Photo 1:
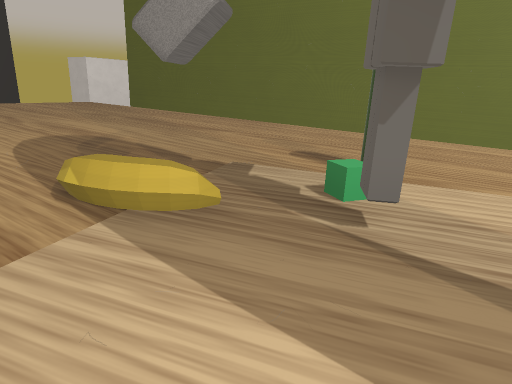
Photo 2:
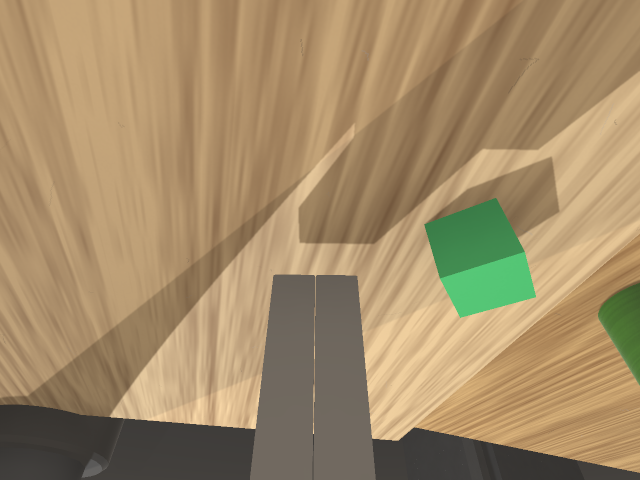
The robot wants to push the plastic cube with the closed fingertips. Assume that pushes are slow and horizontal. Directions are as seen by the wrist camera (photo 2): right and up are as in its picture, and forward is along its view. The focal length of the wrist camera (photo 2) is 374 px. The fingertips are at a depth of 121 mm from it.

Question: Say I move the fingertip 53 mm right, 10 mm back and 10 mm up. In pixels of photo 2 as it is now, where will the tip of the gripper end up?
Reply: (492, 260)

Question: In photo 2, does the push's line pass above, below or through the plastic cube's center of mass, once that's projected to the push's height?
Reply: Above it

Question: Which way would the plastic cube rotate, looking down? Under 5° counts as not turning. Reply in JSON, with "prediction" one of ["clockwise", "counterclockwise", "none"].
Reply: {"prediction": "clockwise"}
